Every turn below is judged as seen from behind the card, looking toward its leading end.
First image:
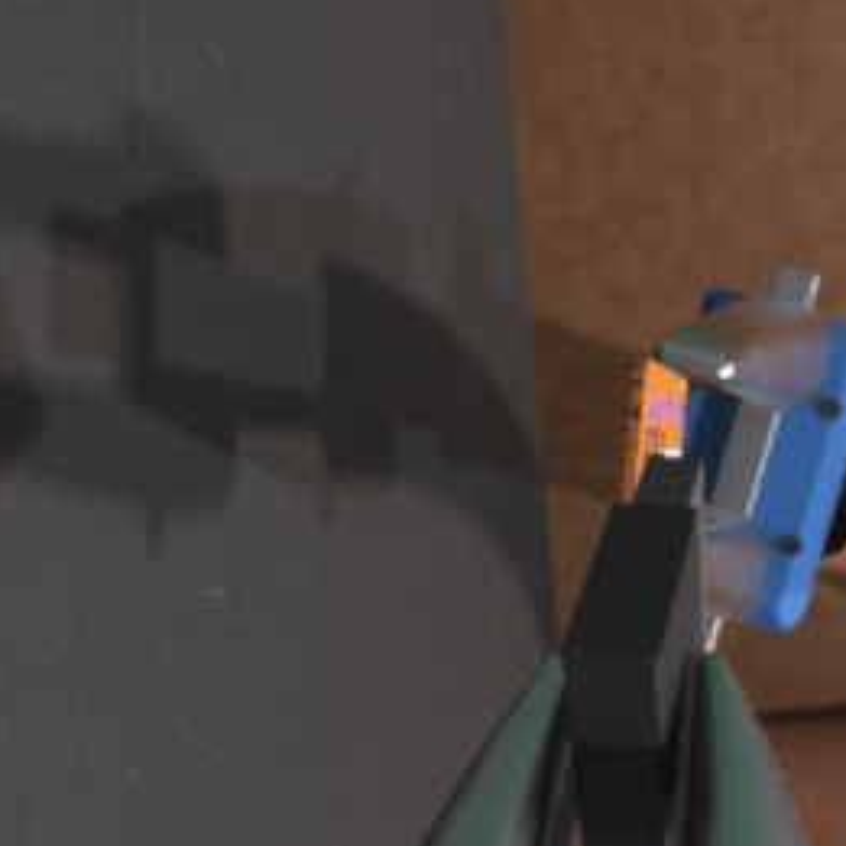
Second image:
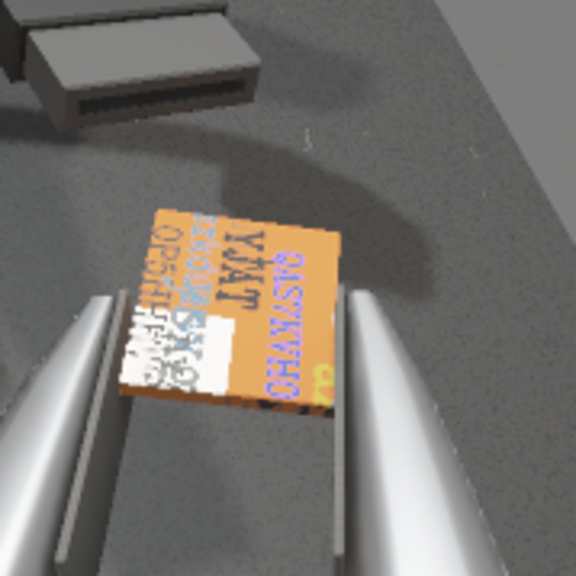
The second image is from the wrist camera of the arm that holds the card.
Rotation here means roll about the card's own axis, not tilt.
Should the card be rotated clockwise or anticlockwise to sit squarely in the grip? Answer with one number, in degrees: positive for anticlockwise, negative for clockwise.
+10
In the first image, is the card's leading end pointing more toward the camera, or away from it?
Toward
